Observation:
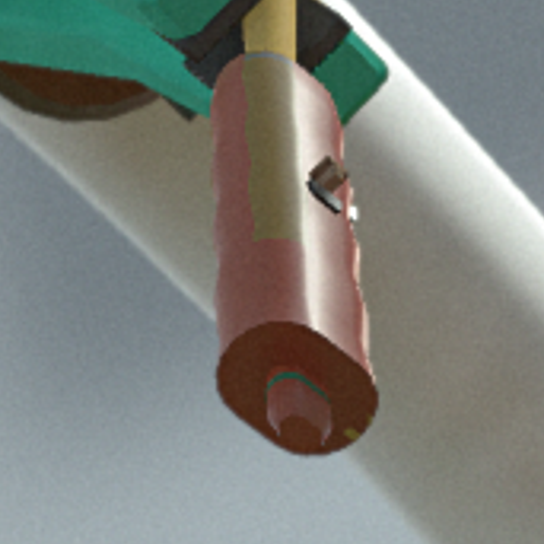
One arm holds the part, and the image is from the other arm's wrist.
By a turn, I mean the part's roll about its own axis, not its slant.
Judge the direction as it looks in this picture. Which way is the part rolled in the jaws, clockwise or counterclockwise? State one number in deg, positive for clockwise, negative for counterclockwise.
-6
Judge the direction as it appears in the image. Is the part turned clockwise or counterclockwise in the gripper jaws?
counterclockwise
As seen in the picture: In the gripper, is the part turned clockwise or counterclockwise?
counterclockwise
